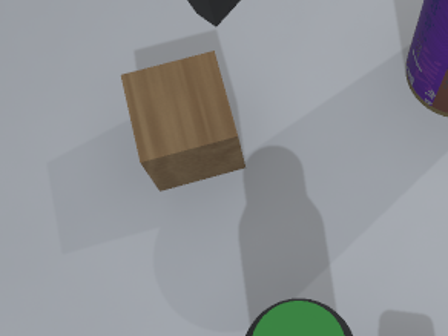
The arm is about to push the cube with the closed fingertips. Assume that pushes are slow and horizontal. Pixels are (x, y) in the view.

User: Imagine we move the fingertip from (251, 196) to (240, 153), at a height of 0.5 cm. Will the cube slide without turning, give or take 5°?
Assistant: No
